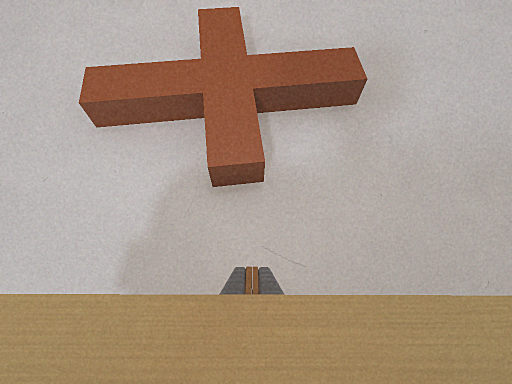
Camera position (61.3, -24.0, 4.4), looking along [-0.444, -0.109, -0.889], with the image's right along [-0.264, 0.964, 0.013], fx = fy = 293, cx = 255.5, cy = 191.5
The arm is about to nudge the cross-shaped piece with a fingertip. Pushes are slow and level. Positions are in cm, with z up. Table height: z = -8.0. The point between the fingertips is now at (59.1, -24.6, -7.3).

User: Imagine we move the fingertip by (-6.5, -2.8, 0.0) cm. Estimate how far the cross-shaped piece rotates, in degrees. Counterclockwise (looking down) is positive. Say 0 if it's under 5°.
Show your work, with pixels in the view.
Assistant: The push goes from (252, 277) to (232, 134).
In the view, it goes mostly up.
The center of mass is at (227, 86).
The push's line passes through the center of mass.
Pushing up, through the center of mass, slides it with almost no turn.
Answer: 0
